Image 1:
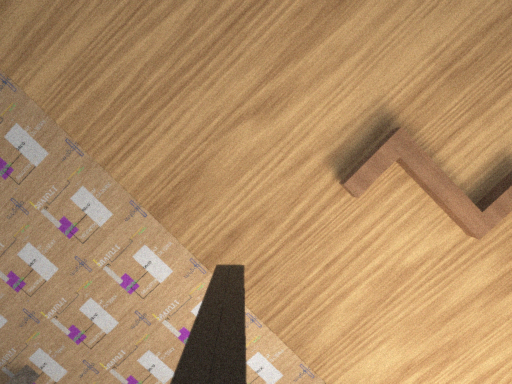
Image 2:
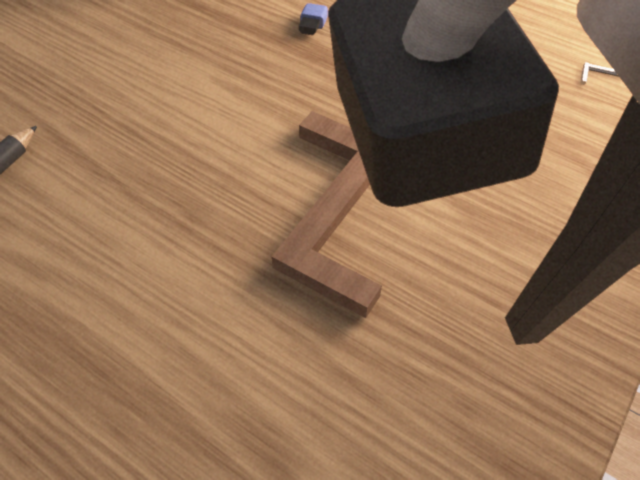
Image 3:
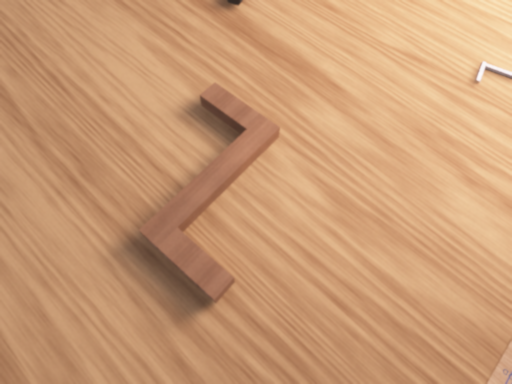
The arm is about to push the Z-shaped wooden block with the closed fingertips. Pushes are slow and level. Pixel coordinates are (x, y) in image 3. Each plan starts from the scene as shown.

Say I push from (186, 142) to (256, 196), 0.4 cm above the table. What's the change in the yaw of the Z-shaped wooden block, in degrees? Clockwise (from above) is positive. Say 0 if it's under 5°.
30

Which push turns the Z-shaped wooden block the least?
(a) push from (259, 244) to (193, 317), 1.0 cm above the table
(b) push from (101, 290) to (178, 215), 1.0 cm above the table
(b)

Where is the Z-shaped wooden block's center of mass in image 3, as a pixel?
(215, 179)

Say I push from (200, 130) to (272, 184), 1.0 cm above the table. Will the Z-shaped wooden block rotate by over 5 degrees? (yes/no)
yes

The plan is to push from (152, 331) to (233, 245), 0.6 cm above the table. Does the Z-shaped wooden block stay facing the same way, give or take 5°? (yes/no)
no

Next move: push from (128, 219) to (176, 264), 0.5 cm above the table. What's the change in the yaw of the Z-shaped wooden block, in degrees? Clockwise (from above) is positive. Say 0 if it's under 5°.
-22
